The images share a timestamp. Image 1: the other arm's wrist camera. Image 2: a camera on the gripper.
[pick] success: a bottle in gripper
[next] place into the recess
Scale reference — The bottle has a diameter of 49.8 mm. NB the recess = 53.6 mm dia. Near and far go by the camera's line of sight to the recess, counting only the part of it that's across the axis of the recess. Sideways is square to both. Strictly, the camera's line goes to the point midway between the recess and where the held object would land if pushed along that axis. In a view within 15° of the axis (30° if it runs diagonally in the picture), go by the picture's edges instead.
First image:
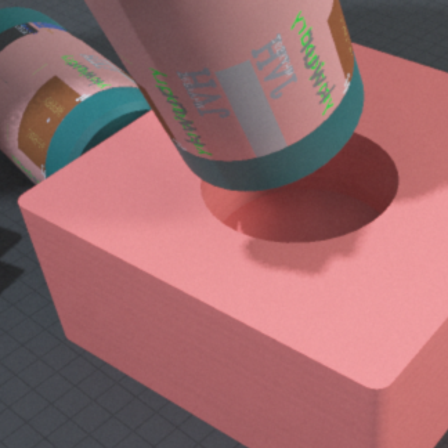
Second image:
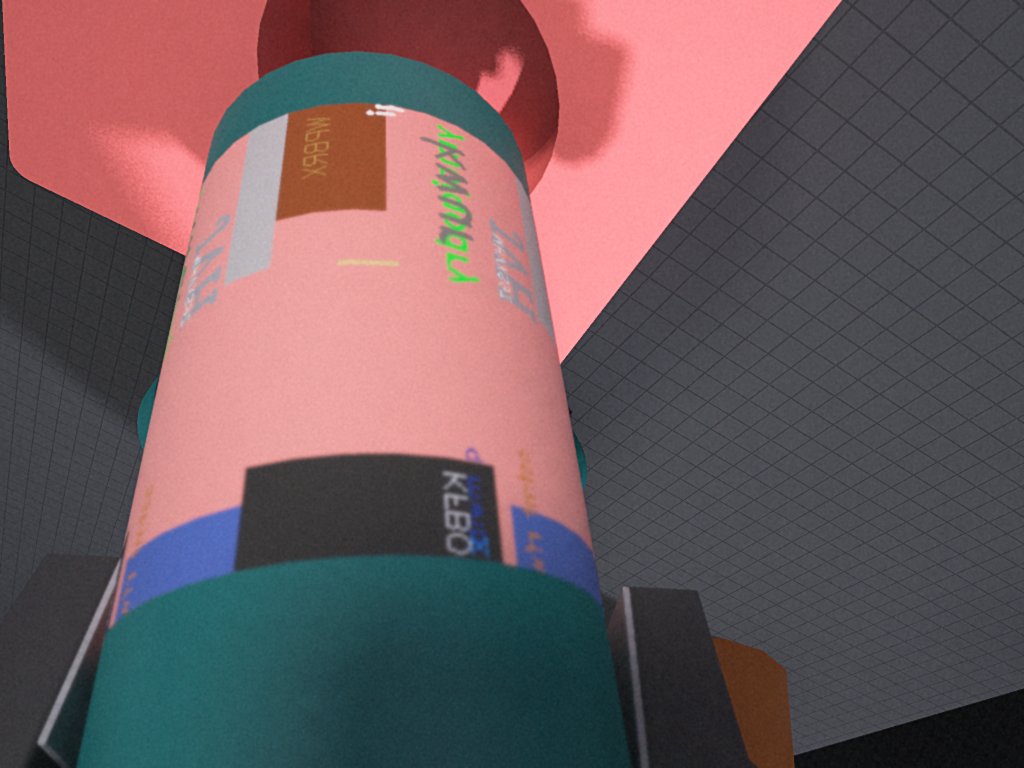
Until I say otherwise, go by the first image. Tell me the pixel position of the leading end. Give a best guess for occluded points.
(271, 117)
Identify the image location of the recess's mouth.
(299, 178)
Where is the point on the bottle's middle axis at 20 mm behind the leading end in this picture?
(245, 59)
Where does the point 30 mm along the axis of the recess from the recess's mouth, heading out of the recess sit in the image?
(294, 77)
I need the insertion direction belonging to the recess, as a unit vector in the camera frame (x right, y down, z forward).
[0.03, 0.69, 0.72]
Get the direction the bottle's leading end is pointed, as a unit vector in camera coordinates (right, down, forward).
[0.26, 0.46, 0.85]
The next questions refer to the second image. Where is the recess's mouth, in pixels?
(406, 104)
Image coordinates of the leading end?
(373, 190)
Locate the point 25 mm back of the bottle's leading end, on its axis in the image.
(372, 305)
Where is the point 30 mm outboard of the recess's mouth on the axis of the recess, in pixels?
(345, 189)
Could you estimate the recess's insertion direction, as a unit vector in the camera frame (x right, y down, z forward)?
[0.19, -0.68, 0.71]
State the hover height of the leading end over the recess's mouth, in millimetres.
18 mm
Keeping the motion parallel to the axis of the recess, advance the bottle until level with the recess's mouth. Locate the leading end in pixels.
(405, 141)
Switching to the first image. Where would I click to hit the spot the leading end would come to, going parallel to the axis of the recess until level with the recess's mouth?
(275, 174)
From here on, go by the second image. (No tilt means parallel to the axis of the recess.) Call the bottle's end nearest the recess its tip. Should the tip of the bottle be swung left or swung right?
It should be swung right.
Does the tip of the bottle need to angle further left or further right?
Further right
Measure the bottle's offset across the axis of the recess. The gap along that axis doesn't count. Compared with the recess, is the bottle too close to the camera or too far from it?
Too far
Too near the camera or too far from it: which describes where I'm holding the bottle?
Too far from it.
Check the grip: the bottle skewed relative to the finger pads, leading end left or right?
Left
